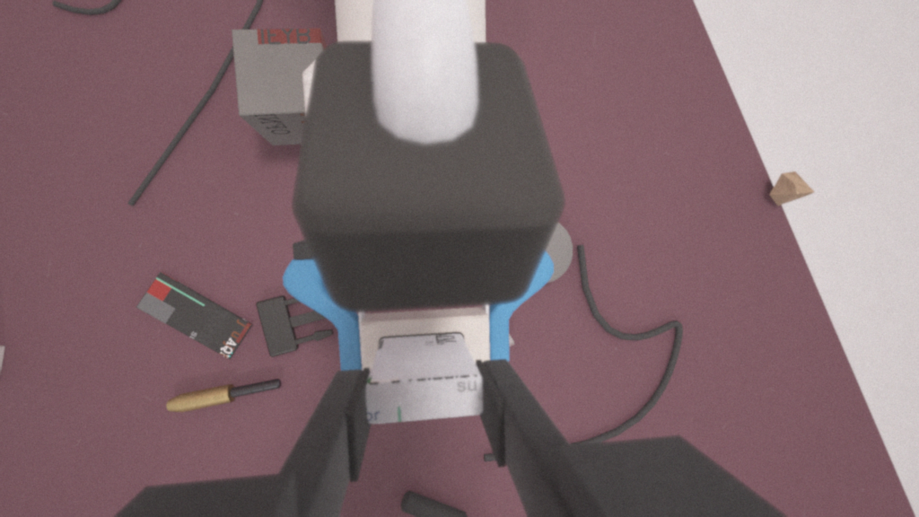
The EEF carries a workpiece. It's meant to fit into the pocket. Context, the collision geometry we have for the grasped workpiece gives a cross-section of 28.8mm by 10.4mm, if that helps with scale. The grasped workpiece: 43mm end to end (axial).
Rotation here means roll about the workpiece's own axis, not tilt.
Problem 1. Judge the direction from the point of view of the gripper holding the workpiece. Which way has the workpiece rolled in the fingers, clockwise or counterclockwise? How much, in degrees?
0 degrees
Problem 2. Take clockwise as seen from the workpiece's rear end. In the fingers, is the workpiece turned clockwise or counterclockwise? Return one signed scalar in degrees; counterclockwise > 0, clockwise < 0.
0
